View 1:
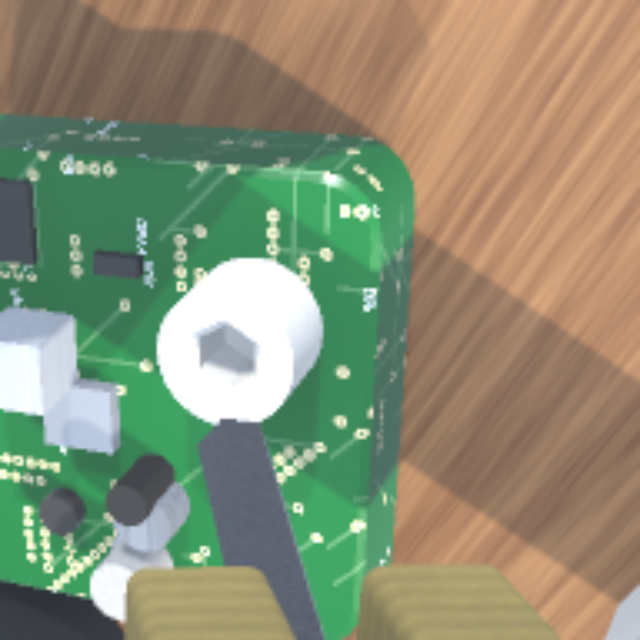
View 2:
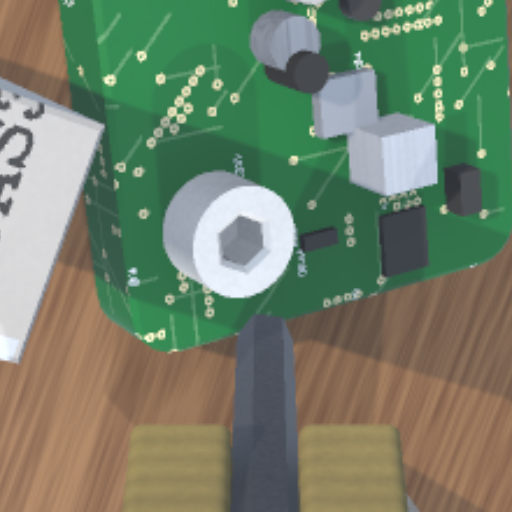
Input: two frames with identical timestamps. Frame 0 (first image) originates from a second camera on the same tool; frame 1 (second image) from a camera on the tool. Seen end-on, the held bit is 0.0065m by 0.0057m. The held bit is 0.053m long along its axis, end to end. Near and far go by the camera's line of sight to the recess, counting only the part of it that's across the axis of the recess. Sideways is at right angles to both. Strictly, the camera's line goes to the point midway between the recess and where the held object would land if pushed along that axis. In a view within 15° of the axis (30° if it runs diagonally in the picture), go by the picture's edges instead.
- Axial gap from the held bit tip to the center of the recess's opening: 2.31 cm
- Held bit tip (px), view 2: [265, 337]
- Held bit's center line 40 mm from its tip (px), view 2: [265, 485]
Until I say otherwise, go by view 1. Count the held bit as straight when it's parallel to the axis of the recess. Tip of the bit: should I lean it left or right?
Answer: Right.
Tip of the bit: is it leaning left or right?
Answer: Left.
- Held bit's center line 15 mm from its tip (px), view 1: [256, 537]
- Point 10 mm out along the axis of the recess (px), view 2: [283, 261]
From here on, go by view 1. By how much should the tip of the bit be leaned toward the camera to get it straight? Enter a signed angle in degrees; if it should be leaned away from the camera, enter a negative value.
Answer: 17°
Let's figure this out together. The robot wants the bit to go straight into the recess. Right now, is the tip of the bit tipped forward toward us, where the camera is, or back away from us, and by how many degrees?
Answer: Back away from us, 17 degrees.
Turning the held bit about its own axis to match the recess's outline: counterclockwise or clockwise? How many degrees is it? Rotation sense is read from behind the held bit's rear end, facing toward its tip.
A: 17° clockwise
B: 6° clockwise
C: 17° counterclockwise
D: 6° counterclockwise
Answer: A
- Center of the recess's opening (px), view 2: [244, 242]
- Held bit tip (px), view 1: [232, 446]
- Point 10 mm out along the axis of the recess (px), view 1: [185, 401]
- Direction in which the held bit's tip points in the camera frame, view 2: [0.00, -0.33, 0.94]
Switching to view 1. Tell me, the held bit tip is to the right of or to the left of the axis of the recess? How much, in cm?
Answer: Right, 0.61 cm
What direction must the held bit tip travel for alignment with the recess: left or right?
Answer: Left
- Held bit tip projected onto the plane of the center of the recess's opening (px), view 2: [177, 284]
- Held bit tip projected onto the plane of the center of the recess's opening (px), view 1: [320, 342]
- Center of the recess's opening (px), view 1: [223, 359]
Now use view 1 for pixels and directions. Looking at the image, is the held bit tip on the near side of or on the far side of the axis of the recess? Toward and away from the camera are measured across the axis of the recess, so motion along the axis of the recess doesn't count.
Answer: Near side
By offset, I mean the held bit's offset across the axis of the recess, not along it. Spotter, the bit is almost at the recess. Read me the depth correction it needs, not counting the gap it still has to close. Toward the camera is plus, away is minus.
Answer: -8.7 mm
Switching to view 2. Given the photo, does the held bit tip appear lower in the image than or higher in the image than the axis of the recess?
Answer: Lower
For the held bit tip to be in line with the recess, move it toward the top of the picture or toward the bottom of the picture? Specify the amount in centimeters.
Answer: Up, 0.89 cm
